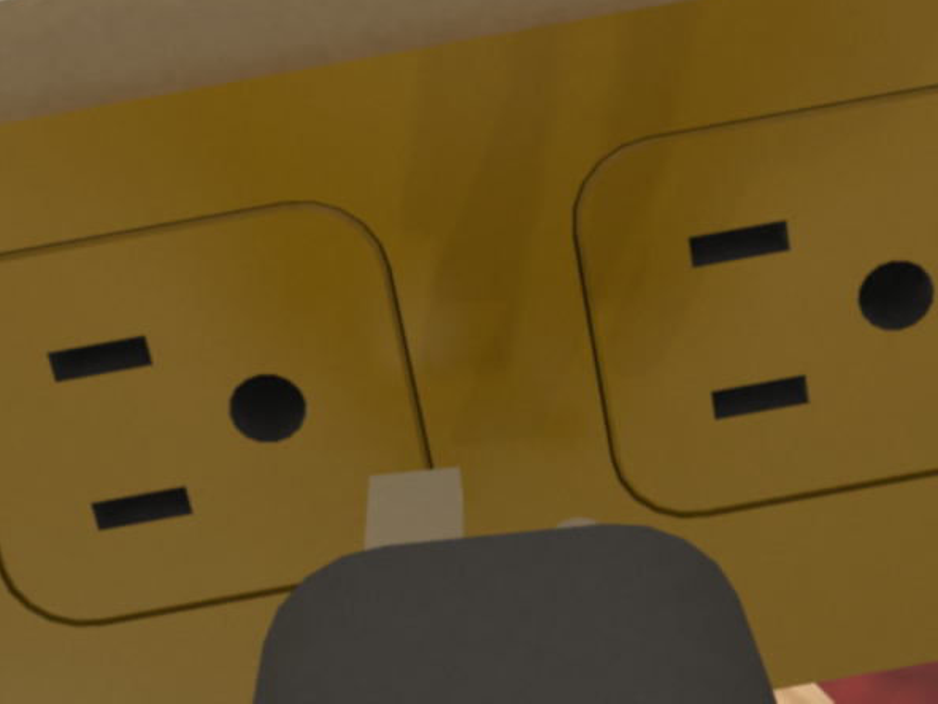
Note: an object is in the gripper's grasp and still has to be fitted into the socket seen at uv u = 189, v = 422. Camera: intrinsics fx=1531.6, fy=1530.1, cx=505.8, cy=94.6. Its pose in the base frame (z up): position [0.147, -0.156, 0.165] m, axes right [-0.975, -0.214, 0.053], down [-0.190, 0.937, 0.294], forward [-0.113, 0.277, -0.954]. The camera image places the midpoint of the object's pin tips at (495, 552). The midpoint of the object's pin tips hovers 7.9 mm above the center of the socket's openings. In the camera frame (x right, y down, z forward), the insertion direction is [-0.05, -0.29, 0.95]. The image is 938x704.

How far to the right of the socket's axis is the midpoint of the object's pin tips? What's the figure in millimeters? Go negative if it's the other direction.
22.9
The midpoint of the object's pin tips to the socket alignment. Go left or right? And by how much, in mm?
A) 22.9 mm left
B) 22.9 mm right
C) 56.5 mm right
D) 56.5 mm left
A
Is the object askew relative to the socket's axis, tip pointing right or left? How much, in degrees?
0°
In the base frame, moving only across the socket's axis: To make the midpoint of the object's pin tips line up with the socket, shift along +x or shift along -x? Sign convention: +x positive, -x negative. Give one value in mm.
23.2
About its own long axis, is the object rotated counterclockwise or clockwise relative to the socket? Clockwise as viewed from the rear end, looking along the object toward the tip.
Clockwise
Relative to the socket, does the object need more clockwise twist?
No.
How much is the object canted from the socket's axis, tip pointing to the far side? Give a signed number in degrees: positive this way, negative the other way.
4
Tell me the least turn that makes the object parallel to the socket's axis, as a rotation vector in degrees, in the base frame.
[-3, -1, 0]
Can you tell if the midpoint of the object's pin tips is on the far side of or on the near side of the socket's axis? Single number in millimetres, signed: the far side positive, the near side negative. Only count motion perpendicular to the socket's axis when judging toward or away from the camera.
4.0
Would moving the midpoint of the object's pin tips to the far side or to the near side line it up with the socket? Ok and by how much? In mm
4.0 mm to the near side
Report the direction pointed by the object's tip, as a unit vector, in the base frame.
[-0.01, 0.06, -1.00]
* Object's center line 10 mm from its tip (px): (503, 633)
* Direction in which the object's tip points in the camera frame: [-0.05, -0.23, 0.97]
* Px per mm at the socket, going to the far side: 12.0
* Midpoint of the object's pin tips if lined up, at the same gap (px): (173, 479)
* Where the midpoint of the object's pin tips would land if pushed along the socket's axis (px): (490, 492)
